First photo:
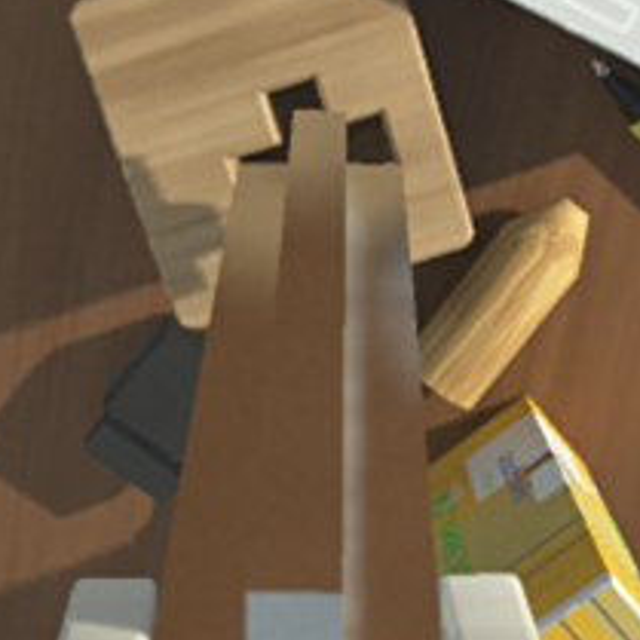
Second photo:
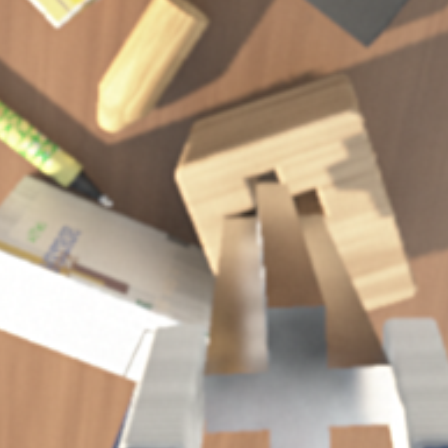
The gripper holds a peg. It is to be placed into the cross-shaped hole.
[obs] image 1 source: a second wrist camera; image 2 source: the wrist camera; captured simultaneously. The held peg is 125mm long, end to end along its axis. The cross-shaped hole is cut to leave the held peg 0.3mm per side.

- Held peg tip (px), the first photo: (320, 187)
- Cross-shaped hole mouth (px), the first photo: (313, 161)
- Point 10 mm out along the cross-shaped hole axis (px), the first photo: (314, 172)
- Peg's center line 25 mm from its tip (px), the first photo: (317, 250)
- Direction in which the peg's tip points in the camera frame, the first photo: [0.03, -0.48, 0.88]
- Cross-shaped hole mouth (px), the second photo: (276, 216)
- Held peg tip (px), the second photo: (273, 231)
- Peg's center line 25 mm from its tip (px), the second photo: (276, 251)
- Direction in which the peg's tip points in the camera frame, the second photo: [-0.06, -0.11, 0.99]
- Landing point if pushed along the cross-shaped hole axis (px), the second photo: (273, 212)
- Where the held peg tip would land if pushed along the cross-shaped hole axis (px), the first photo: (317, 169)

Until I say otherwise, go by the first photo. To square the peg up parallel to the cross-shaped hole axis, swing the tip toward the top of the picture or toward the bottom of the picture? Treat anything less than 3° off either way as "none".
Down

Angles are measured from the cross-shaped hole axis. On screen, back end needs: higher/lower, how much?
Higher, 11°

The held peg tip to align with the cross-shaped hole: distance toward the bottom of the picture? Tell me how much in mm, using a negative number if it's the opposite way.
-1.6

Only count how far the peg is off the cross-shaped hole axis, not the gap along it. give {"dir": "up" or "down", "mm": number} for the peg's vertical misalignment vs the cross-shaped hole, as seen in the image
{"dir": "down", "mm": 1.6}

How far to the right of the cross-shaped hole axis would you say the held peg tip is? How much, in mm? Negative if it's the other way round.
+0.9

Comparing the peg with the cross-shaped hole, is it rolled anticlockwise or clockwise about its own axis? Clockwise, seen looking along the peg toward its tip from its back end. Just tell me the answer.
Clockwise

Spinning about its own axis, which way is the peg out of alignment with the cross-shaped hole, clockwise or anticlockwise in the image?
It's out clockwise.
